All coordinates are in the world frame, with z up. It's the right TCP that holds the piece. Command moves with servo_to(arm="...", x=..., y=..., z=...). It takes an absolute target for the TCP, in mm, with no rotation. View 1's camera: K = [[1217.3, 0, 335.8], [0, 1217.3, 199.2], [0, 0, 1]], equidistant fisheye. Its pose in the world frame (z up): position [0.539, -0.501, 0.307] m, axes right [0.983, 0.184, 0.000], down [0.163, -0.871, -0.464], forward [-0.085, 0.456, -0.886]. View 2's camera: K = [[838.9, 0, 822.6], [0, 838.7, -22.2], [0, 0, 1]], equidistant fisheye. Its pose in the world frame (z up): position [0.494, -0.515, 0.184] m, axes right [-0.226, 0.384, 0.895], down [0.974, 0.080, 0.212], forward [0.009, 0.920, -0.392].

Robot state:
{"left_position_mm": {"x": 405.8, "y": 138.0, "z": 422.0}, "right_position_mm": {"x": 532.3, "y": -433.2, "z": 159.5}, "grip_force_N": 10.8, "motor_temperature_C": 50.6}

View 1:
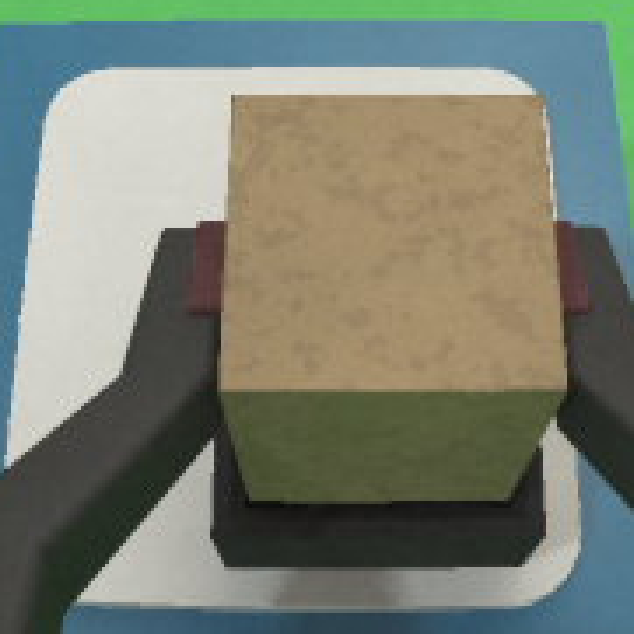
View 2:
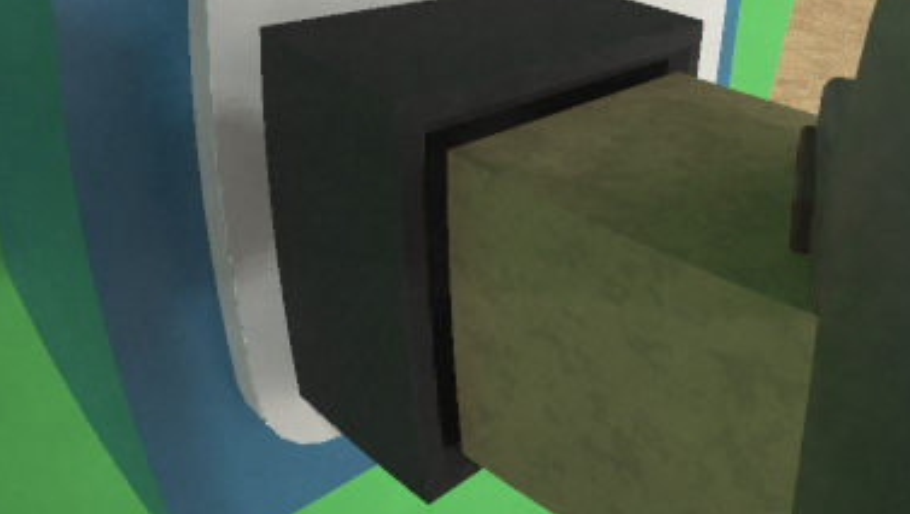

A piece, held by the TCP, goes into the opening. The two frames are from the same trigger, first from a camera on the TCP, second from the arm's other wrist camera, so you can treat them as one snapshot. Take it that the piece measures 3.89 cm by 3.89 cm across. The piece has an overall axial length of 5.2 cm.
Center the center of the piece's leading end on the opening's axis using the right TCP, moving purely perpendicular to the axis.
servo_to(arm="right", x=532.3, y=-432.9, z=159.5)
